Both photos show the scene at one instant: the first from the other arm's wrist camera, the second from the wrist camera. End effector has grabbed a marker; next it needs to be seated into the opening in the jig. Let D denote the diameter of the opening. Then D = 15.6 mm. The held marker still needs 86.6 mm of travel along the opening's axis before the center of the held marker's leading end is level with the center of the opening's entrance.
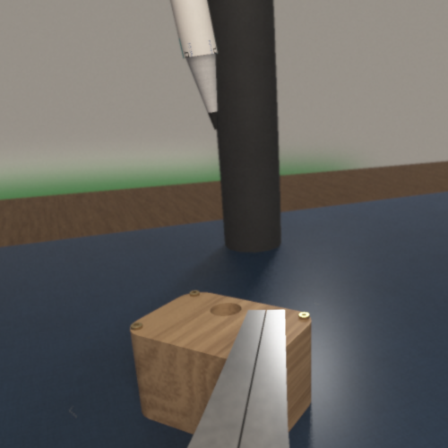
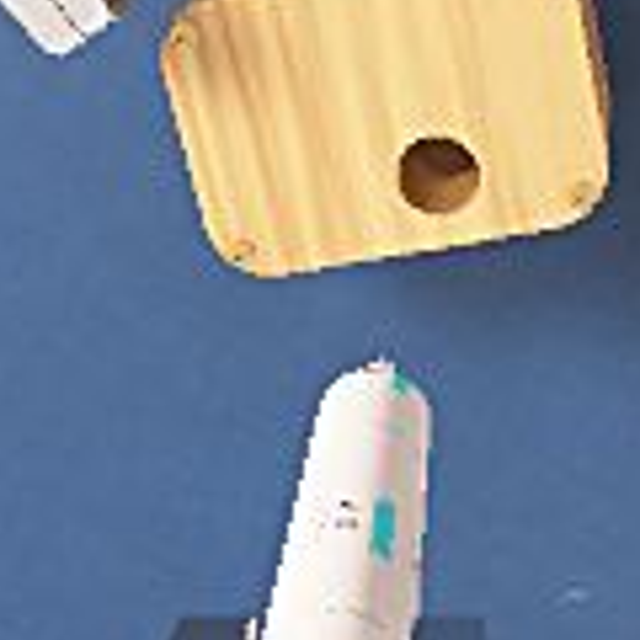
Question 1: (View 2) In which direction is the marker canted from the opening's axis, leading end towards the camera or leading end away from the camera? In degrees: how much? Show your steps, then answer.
Leading end at (383, 361)
50 mm back along its center line: (367, 468)
If it were straight, that would be at (336, 517)
The difference has a component of 53.8 px towards the camera
At about 7.36 px/mm, that's 53.8 / 7.36 = 7.3 mm
Its tail end leans asin(7.3 / 50) = 8° that way, so its leading end points away from the camera
Final answer: Away, 8°
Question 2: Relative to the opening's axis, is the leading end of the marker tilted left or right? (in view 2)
Left
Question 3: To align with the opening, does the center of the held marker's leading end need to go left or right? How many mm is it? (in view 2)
Left, 0.4 mm
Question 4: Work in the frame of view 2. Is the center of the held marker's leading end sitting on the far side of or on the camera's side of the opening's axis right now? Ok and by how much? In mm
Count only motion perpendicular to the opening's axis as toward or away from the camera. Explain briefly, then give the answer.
View 2: leading end at (383, 361), opening at (438, 176)
View 1: leading end at (216, 129), opening at (225, 309)
Let g be the gap along the axis, d the offset away from view 2's camera, and s the offset to the right in view 2
s ≈ 0.4 mm
In view 2 it looks 27.8 mm out along the axis: 0.31 g + 0.95 d = 27.8
In view 1 it looks 79.1 mm out along the axis: 0.91 g + 0.18 d + 0.38 s = 79.1
Solving: g = 86.6 mm, d = 1.0 mm
Final answer: Far side, 1.0 mm
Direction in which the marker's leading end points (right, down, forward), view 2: [-0.03, -0.29, 0.96]
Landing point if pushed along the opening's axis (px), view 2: (438, 183)
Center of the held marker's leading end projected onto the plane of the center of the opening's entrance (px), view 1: (227, 308)
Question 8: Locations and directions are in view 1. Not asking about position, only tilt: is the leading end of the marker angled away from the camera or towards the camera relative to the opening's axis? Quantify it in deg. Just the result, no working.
Away, 2°
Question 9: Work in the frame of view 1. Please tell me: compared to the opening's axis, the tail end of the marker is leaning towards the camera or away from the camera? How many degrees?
Towards, 2°
